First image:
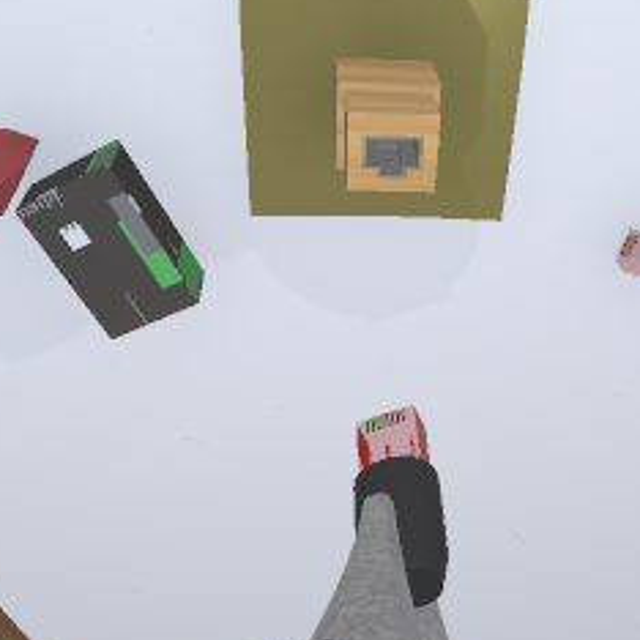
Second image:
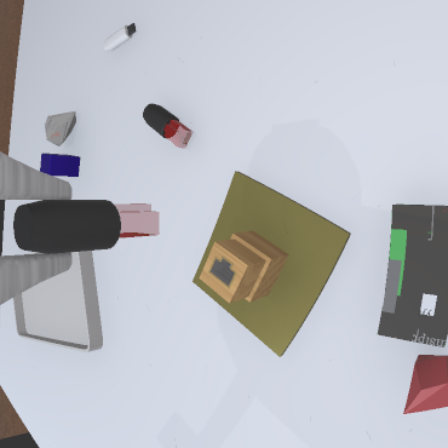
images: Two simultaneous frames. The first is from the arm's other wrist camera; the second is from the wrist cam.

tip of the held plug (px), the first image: (390, 424)
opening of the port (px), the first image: (392, 153)
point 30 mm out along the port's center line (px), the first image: (404, 213)
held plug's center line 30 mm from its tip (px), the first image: (401, 547)
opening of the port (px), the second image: (222, 272)
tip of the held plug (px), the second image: (146, 222)
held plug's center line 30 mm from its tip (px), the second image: (55, 226)
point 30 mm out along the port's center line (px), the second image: (176, 282)
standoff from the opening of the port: 60.2 mm
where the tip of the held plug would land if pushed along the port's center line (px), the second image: (253, 216)
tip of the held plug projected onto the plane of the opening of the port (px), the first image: (374, 259)

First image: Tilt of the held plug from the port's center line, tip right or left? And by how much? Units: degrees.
0.0 degrees

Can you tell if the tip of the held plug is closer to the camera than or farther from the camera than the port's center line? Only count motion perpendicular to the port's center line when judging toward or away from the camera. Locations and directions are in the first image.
farther

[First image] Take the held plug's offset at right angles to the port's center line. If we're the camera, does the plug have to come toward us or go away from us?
toward us

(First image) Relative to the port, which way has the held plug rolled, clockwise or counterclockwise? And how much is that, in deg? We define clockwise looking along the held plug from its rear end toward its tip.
counterclockwise, 24.9 degrees

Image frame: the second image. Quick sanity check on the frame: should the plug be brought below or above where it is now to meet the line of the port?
Below
